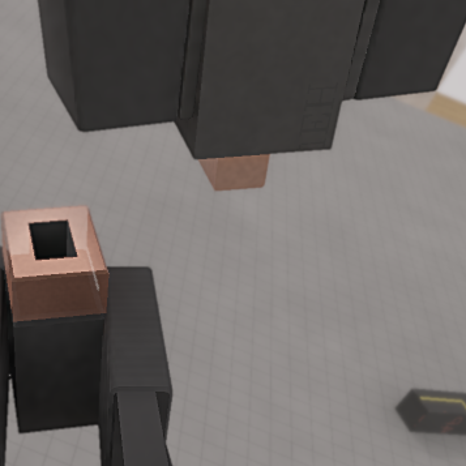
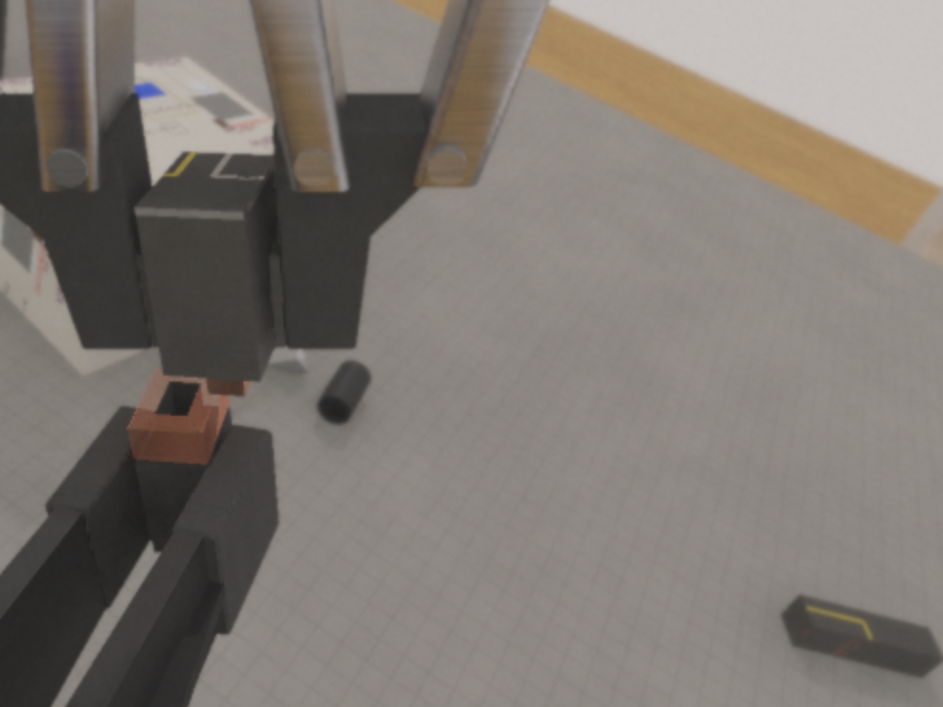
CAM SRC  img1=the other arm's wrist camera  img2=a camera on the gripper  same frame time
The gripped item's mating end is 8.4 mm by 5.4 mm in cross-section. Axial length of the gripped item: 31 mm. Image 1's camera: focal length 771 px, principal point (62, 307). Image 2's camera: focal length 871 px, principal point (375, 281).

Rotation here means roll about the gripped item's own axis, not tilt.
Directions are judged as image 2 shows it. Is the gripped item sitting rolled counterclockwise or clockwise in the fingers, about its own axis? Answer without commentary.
Clockwise
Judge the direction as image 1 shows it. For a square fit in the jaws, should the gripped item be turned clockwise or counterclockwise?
Counterclockwise
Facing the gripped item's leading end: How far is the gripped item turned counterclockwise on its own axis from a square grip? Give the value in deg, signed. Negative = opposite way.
8
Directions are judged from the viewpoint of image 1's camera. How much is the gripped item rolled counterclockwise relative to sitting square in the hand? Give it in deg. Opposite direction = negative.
-8
